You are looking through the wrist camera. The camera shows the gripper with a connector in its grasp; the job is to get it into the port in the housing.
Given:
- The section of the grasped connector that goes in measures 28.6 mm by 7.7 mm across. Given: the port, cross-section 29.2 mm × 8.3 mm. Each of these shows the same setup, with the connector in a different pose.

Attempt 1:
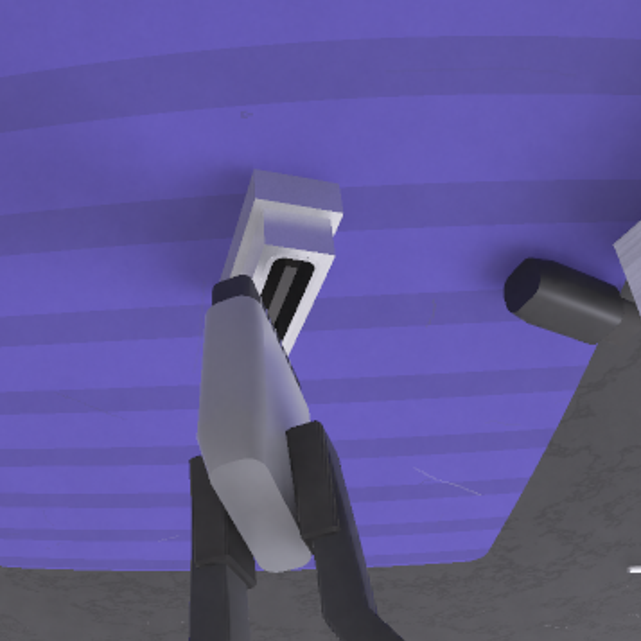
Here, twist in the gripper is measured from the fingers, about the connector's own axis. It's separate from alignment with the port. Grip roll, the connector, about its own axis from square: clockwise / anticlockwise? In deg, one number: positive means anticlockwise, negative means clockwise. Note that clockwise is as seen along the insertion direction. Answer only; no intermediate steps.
0

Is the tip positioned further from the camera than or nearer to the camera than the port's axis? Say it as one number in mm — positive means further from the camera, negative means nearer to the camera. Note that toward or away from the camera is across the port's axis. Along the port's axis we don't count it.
-4.5

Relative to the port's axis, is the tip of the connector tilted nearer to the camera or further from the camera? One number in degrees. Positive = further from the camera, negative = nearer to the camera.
20

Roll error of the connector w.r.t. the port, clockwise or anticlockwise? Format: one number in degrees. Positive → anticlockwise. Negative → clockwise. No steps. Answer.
35
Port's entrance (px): (276, 307)
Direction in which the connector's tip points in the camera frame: [0.12, -0.57, 0.81]

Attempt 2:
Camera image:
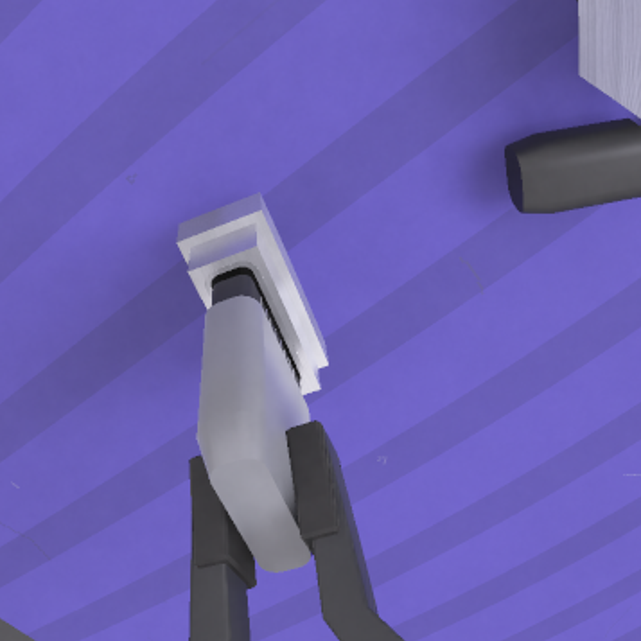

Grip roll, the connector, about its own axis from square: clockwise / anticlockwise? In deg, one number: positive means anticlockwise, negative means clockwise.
0

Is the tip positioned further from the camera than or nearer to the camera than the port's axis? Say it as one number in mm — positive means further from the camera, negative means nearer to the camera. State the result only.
0.0

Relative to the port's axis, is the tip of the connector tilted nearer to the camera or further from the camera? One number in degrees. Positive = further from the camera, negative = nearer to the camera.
0

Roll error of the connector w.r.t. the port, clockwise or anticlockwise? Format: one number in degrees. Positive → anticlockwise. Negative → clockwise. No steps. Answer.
0
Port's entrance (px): (258, 333)
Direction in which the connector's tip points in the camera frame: [0.12, -0.57, 0.81]

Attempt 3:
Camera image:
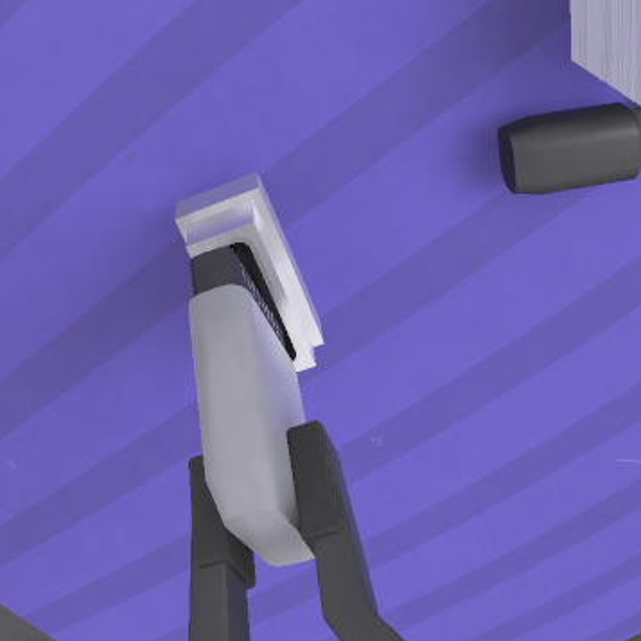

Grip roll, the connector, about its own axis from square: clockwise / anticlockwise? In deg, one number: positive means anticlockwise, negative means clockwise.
0

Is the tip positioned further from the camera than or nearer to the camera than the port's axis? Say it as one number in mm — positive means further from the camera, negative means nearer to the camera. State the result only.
-7.8

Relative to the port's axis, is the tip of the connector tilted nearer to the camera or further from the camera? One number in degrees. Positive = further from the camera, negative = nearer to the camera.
-20

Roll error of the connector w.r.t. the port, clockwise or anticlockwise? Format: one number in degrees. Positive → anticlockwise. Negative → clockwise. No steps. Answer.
1
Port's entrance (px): (254, 309)
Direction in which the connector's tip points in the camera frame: [-0.03, -0.81, 0.59]

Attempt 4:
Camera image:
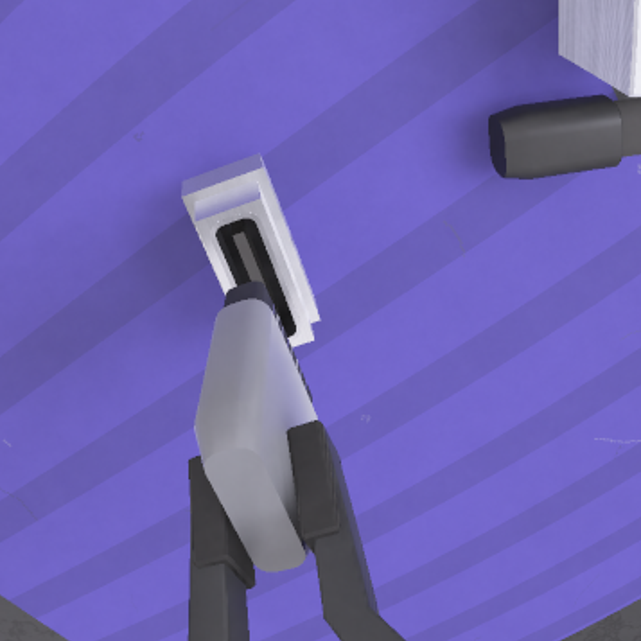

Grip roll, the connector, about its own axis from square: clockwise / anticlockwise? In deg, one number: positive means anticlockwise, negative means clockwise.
0

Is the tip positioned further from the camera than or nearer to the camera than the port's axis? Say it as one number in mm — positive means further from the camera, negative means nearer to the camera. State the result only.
6.0

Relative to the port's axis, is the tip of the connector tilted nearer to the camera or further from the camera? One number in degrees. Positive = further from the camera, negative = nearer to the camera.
4

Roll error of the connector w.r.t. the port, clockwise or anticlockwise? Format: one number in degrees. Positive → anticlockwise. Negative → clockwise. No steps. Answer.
3
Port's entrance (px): (257, 283)
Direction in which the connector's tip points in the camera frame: [0.20, -0.51, 0.83]

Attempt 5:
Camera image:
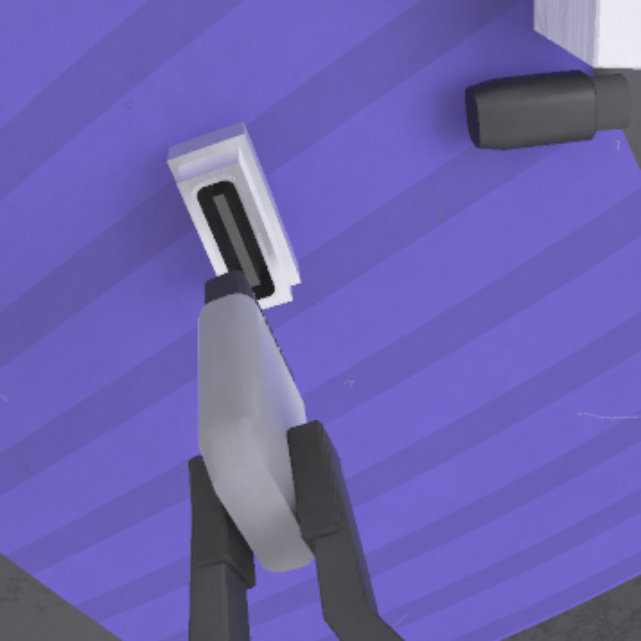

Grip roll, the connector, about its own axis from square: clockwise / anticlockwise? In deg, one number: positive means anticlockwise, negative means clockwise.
0

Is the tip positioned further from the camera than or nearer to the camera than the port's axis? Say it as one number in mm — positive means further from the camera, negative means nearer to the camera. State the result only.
5.7

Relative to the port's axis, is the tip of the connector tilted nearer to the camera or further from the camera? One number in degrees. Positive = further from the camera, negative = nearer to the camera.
-2

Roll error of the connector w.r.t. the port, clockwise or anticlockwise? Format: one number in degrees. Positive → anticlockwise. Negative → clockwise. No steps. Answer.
3
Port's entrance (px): (237, 243)
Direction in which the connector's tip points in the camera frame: [0.08, -0.61, 0.79]

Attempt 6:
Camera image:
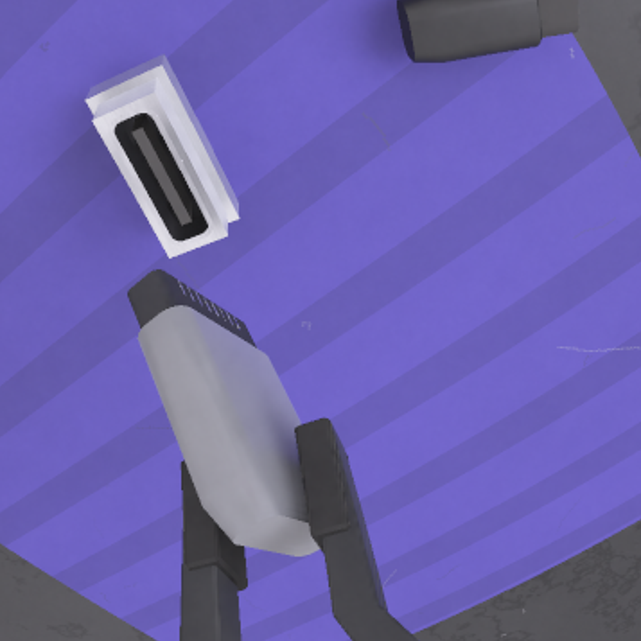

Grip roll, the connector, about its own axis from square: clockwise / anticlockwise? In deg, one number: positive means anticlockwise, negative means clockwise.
13

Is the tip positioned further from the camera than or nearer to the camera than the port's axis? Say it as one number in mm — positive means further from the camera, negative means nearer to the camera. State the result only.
11.5

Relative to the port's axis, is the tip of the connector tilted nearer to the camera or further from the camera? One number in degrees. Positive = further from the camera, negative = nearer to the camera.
-14

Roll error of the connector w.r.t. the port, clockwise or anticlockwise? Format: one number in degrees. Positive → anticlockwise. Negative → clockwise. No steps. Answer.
15
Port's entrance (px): (162, 179)
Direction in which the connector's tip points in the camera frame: [-0.28, -0.76, 0.59]

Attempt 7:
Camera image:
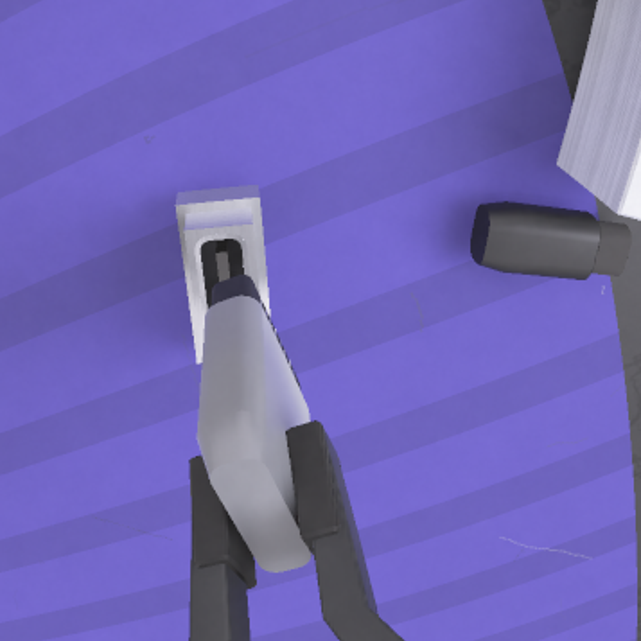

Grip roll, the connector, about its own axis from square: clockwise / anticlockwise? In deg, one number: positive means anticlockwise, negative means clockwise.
0

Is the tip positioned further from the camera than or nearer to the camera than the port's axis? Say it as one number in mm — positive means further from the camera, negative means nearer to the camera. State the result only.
-0.5

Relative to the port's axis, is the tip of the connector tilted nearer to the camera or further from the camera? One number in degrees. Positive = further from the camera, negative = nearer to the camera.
-4

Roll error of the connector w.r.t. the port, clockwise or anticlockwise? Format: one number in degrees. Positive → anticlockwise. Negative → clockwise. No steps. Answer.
17
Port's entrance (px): (227, 305)
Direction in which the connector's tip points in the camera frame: [0.12, -0.57, 0.81]

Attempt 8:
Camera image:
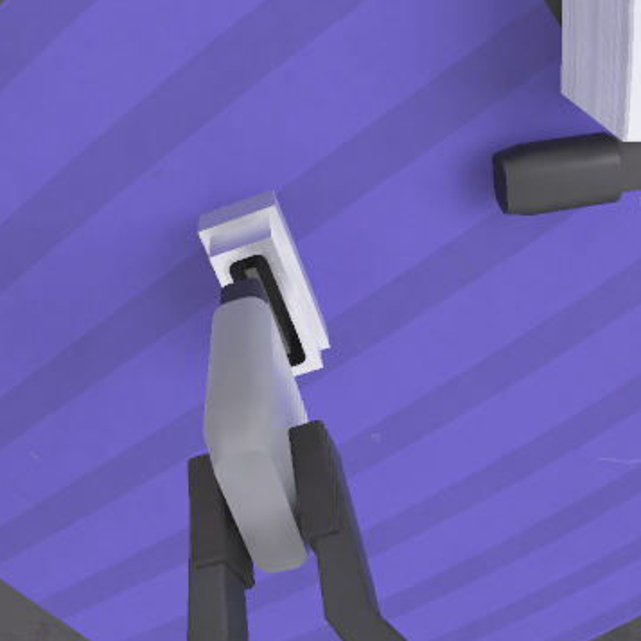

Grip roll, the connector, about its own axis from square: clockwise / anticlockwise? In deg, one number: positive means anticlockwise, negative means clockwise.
-4

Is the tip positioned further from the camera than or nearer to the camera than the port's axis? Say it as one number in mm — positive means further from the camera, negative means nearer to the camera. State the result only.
-5.3

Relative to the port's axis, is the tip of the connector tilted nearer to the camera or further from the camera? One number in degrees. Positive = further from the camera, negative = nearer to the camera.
3

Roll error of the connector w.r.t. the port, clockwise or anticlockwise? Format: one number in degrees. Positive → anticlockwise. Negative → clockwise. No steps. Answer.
-3
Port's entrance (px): (269, 315)
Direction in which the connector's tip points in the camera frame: [0.14, -0.53, 0.83]
